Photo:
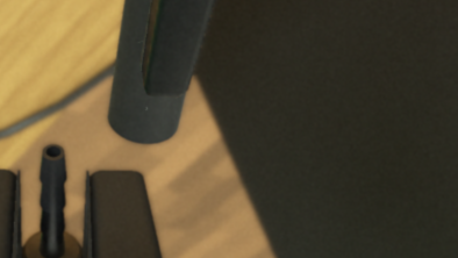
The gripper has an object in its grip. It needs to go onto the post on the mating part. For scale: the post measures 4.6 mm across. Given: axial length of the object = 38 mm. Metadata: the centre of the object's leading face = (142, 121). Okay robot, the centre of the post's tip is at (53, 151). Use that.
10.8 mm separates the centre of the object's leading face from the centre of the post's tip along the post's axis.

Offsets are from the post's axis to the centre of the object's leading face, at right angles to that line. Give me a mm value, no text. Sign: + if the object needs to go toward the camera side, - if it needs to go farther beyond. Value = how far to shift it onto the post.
-3.4

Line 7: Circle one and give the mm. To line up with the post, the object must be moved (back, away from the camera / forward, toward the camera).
Back, away from the camera, 3.4 mm

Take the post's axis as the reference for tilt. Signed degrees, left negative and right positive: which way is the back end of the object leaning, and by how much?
+3.2°

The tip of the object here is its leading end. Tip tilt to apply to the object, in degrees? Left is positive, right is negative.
-3.2°

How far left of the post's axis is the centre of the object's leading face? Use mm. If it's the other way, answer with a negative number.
-12.8

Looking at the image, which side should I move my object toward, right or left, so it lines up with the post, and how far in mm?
Left, 12.8 mm
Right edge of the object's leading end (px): (178, 125)
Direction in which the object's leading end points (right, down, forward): [-0.07, 0.69, 0.72]
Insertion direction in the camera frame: [-0.01, 0.67, 0.75]
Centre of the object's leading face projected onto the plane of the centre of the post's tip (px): (136, 173)
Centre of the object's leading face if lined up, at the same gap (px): (54, 99)
